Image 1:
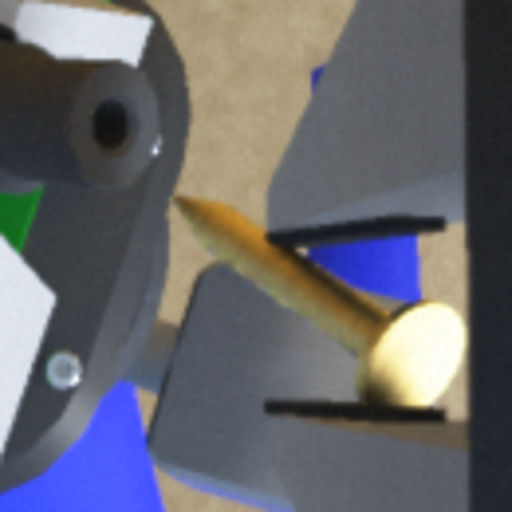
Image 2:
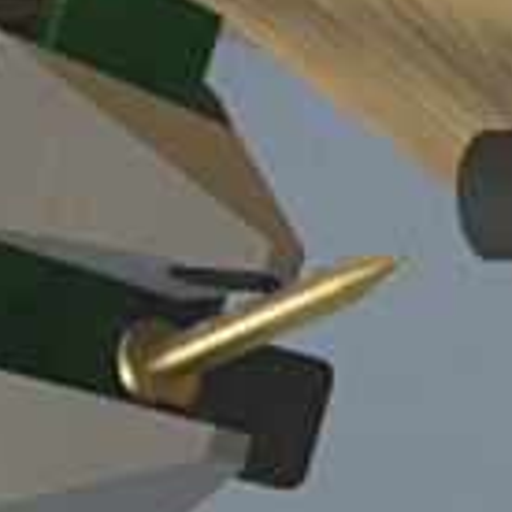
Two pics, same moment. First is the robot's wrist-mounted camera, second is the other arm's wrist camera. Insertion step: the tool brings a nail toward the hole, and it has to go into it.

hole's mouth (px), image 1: (115, 125)
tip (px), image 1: (174, 197)
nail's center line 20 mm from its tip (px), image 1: (312, 292)
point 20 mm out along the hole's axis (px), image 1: (281, 137)
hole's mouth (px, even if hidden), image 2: (486, 196)
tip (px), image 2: (402, 255)
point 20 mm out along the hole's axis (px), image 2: (307, 202)
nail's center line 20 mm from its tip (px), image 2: (243, 327)
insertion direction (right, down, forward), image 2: [0.90, -0.03, -0.44]
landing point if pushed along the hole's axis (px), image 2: (470, 254)
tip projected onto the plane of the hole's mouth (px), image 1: (120, 190)

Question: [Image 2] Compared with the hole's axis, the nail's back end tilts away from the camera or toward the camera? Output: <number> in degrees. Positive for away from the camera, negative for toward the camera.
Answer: 2

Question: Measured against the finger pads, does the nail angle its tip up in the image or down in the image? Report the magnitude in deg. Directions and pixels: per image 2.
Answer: 27 degrees up

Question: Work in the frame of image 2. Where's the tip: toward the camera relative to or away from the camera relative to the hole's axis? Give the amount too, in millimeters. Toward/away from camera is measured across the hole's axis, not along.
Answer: 3 mm toward

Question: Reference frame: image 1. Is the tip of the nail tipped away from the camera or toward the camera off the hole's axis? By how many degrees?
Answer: 8 degrees away
